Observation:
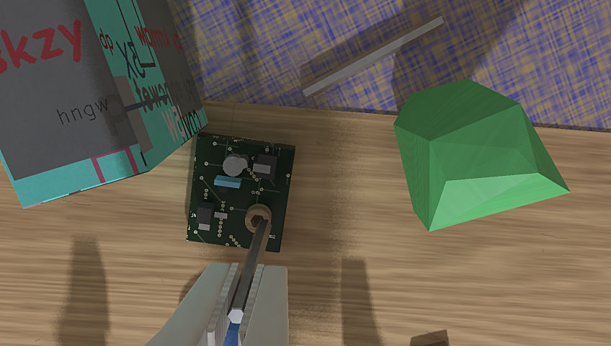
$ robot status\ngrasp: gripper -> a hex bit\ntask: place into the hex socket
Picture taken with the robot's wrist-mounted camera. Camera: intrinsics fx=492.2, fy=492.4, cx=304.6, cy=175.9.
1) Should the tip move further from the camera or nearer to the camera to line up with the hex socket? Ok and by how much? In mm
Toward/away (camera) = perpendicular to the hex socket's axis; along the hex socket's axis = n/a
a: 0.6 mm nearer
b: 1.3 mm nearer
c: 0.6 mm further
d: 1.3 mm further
d
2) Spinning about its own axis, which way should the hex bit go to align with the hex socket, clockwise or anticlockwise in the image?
It should go clockwise.
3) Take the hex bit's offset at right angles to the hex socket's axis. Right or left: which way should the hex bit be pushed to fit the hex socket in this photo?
It should be pushed to the left.
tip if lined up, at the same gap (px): x=256, y=226
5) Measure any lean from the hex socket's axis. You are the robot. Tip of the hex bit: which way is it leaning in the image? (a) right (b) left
a
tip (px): x=264, y=224
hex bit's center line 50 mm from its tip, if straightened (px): x=255, y=283
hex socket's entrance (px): x=257, y=221
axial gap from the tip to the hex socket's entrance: 6.3 mm
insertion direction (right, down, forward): [-0.03, -0.23, 0.97]
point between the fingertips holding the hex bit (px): x=248, y=278
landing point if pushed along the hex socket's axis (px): x=265, y=219
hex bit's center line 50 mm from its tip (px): x=243, y=295
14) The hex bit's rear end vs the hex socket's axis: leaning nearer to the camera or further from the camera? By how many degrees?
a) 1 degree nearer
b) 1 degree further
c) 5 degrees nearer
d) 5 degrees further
d
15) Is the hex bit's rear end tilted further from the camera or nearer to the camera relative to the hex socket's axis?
further
